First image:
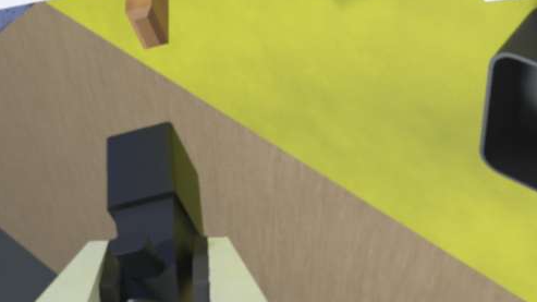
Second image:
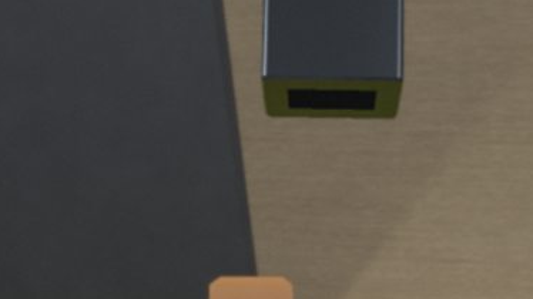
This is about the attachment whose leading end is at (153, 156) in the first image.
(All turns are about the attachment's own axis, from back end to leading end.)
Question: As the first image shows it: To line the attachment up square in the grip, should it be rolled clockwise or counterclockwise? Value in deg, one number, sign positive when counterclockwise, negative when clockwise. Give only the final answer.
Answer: -16
